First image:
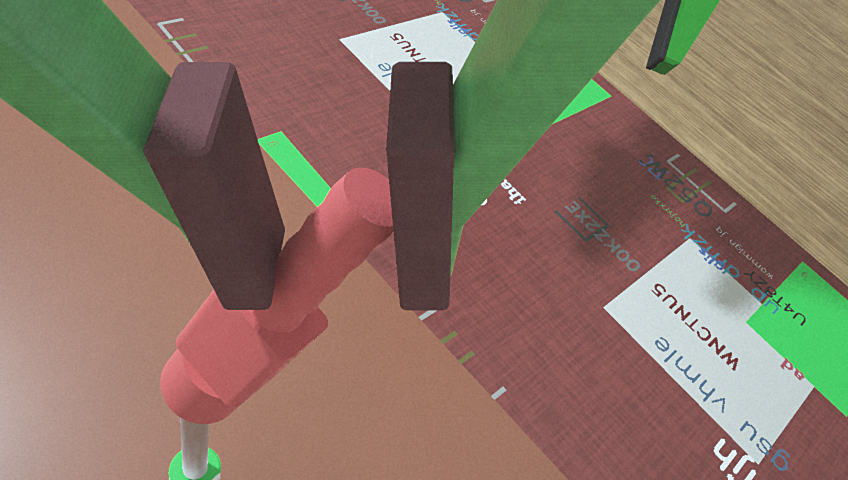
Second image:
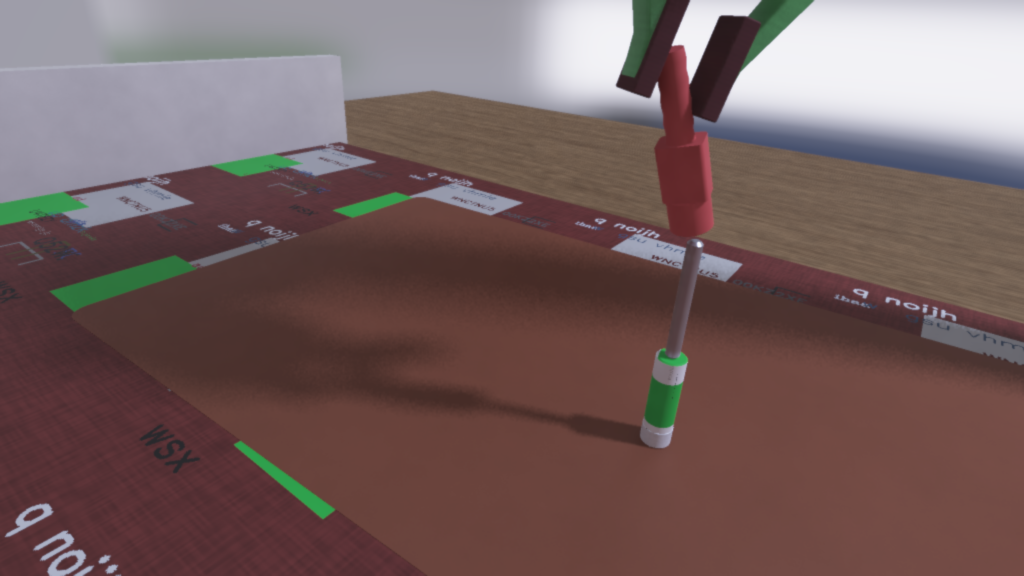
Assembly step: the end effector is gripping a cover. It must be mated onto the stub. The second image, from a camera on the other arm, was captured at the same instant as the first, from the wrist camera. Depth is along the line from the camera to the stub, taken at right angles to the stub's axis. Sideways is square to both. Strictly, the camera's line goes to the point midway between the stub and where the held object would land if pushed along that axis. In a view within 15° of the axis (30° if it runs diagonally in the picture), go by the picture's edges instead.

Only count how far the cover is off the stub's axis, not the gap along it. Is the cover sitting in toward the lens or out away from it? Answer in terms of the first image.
in
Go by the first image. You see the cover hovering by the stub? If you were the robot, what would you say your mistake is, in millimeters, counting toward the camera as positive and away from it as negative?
+2.2 mm
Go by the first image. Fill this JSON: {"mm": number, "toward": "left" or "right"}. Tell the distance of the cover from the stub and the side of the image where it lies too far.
{"mm": 1.4, "toward": "right"}
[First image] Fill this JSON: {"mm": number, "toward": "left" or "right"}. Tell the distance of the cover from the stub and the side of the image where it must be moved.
{"mm": 1.4, "toward": "left"}
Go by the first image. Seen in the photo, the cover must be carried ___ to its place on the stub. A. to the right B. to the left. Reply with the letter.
B
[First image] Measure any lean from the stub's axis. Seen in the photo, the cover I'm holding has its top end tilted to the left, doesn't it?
No
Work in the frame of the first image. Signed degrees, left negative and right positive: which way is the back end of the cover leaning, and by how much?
+18.9°
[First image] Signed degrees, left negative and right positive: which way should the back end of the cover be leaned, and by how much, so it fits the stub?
-18.9°
